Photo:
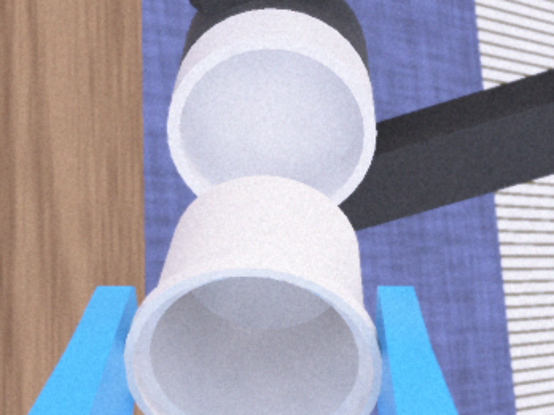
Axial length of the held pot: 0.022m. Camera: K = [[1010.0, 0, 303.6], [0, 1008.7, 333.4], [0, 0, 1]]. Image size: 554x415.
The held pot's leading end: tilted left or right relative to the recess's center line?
right
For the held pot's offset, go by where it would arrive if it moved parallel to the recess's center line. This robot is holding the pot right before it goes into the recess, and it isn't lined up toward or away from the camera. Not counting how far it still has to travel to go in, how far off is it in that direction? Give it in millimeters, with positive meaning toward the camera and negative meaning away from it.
-3.2 mm
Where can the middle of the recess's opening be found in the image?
(271, 136)
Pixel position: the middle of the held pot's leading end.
(265, 257)
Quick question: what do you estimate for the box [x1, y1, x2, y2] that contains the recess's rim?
[179, 49, 363, 215]
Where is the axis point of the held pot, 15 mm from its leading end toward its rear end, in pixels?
(257, 333)
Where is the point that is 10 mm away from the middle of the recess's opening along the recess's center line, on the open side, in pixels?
(269, 172)
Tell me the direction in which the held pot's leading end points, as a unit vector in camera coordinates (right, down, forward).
[0.03, -0.62, 0.78]
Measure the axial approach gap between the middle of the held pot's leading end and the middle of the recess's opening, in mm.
25.3
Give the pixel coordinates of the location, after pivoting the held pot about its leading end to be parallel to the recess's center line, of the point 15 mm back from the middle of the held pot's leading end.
(261, 333)
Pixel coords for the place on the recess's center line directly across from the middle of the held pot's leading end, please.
(266, 235)
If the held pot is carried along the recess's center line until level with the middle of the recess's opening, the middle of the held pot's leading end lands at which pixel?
(270, 157)
